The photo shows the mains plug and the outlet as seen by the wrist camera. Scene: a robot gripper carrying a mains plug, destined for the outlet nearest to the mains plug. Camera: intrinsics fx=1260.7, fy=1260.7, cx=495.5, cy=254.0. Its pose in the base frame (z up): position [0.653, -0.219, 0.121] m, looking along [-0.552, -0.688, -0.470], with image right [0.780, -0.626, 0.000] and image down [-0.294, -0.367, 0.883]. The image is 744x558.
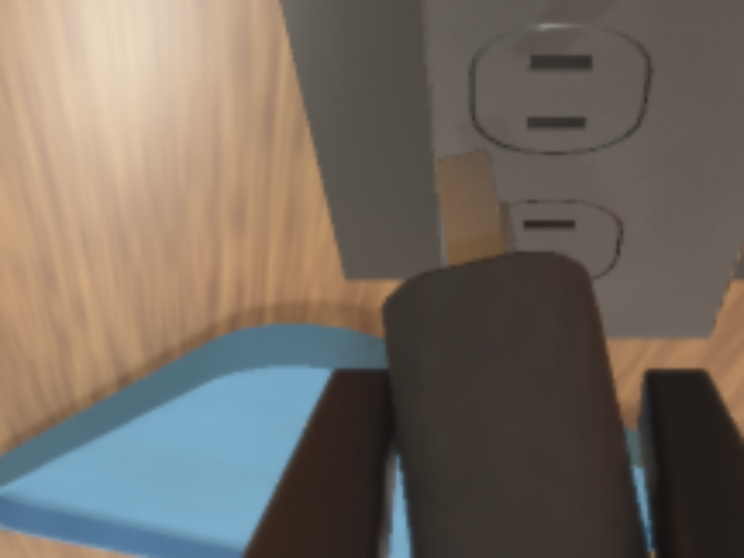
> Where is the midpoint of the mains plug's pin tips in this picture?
(472, 182)
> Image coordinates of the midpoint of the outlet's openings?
(559, 94)
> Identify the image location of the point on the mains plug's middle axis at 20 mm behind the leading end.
(497, 334)
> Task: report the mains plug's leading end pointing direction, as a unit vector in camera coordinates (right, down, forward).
[-0.15, -0.87, 0.46]
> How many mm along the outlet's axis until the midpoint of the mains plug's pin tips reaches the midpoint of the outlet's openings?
12.0 mm
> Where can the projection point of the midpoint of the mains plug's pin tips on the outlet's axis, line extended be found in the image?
(561, 177)
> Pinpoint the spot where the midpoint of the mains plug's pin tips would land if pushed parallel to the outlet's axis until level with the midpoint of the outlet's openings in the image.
(473, 99)
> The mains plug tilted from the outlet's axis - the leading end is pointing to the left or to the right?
left
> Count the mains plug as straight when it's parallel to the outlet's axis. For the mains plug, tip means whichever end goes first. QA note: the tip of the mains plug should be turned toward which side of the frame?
Right
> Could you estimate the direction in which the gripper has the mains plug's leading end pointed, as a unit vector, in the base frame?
[-0.12, 0.10, -0.99]
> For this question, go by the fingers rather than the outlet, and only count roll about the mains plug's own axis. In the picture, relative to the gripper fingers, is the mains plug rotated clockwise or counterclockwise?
It's rotated counterclockwise.
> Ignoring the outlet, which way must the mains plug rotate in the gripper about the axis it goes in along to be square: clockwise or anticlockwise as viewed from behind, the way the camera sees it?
clockwise
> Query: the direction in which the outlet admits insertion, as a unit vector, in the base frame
[0.00, 0.00, -1.00]
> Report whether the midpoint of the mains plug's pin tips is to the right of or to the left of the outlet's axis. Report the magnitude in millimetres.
10.6 mm left
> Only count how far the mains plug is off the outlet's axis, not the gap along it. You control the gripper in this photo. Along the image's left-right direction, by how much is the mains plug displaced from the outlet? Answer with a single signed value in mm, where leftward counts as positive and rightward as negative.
+10.6 mm
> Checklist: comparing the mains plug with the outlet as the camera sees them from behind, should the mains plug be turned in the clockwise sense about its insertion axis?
Yes
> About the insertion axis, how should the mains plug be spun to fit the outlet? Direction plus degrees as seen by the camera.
CW 10.7°
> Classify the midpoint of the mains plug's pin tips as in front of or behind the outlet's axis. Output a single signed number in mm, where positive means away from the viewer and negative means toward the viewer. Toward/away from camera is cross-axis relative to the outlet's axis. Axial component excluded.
0.9
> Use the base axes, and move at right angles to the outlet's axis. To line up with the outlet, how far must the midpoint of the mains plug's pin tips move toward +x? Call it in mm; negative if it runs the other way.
8.9
